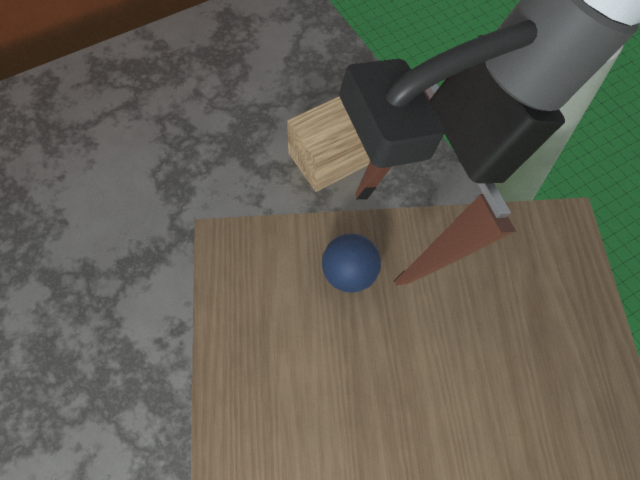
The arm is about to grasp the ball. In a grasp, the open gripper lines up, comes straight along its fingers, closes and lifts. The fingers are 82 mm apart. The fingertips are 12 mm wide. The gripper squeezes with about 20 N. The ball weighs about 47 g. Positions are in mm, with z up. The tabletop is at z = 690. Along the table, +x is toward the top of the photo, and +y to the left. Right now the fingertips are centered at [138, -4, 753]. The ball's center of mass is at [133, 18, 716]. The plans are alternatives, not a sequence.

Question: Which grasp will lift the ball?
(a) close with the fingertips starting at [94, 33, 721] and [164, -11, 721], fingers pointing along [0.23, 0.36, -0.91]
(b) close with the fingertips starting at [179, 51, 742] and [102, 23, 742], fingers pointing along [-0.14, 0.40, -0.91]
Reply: (a)
